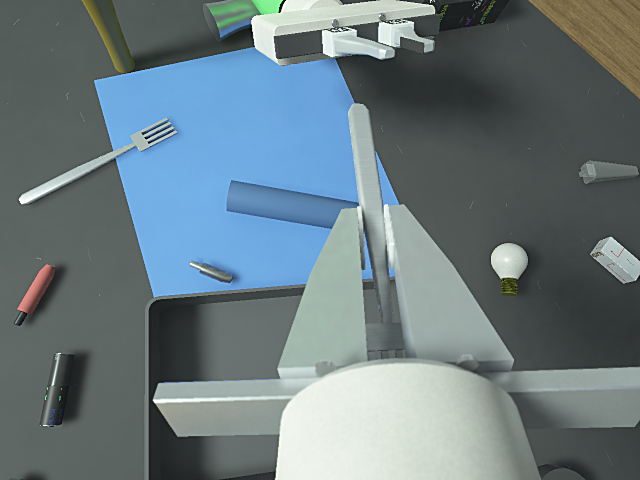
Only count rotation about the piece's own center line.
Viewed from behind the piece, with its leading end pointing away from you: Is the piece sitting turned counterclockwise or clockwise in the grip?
clockwise
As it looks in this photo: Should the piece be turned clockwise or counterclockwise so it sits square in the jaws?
counterclockwise
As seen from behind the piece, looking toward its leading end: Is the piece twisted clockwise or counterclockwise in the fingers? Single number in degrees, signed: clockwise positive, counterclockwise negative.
+13.8
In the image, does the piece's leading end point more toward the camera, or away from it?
away
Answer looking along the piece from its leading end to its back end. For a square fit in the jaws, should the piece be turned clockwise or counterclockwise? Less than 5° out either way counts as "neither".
clockwise
